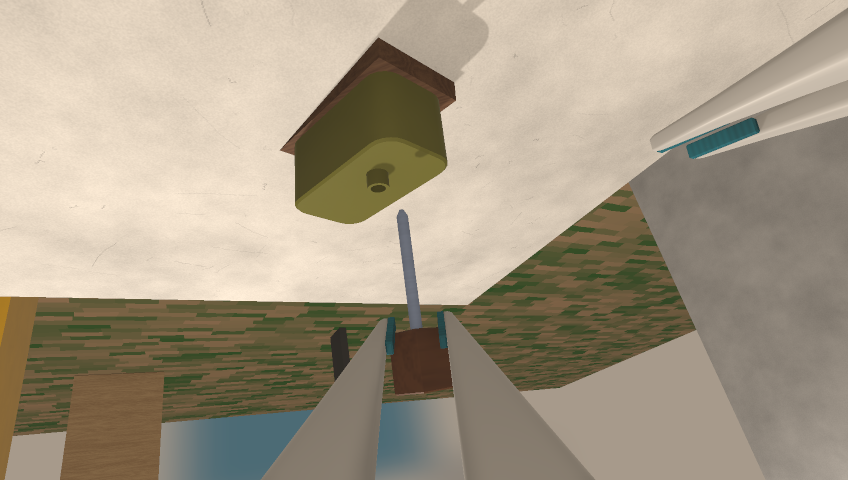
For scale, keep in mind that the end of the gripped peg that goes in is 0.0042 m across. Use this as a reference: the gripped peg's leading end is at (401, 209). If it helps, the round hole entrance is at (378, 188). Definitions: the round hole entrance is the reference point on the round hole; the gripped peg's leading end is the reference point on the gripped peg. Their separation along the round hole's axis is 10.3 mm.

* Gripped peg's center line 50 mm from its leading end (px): (419, 349)
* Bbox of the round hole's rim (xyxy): [370, 185, 386, 192]
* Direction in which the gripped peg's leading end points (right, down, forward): [-0.13, -0.96, 0.24]
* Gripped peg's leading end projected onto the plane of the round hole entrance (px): (399, 185)
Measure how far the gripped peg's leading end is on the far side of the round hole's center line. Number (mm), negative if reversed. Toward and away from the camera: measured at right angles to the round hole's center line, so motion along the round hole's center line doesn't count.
-1.5
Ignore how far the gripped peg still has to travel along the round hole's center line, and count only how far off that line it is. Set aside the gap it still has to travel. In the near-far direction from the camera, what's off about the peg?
It's too near the camera.
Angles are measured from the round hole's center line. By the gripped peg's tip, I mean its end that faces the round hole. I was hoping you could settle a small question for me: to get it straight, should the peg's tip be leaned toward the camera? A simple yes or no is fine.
No
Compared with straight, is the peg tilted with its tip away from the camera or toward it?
It's tilted with its tip toward the camera.
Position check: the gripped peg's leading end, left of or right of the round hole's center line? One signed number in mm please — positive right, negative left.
7.8
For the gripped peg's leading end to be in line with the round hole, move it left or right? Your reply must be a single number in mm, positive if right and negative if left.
-7.8
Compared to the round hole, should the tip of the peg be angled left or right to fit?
Right.
